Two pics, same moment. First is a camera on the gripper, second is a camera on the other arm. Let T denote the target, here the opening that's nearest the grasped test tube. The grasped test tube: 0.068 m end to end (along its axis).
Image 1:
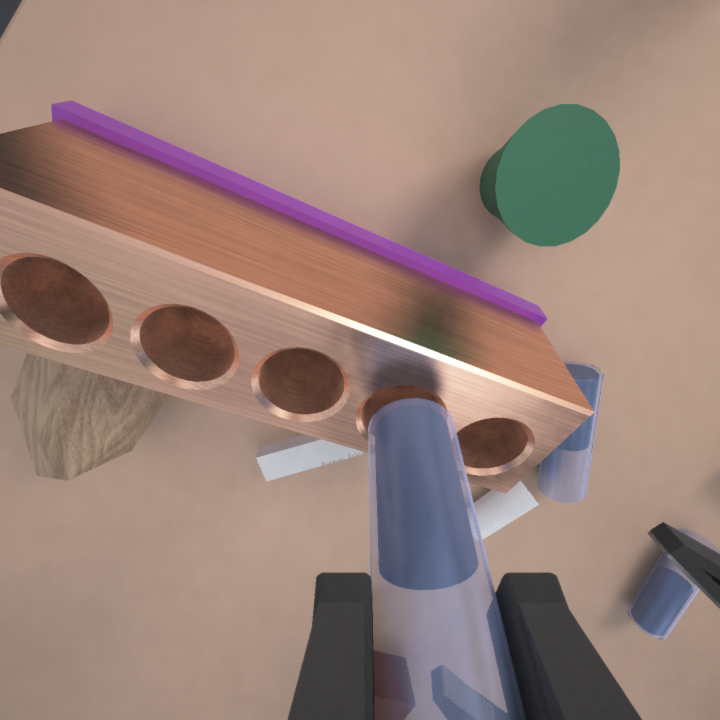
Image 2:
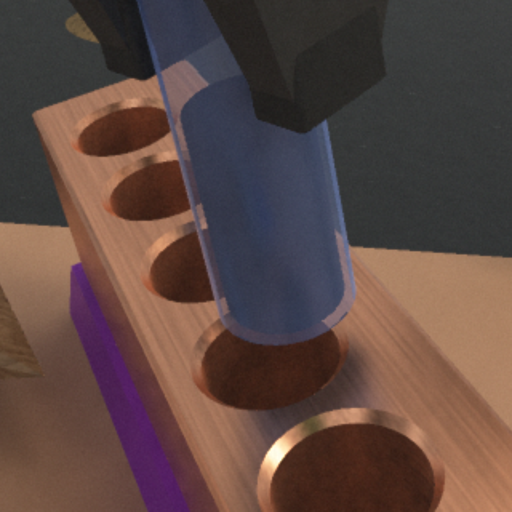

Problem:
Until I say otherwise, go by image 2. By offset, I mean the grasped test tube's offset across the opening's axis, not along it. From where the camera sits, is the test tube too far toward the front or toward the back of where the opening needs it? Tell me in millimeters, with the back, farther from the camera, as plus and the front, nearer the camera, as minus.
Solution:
+2 mm

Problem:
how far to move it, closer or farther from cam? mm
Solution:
closer, 2 mm

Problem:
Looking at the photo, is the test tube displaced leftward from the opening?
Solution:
No

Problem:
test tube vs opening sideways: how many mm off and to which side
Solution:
5 mm, right

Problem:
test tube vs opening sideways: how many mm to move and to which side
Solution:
5 mm, left
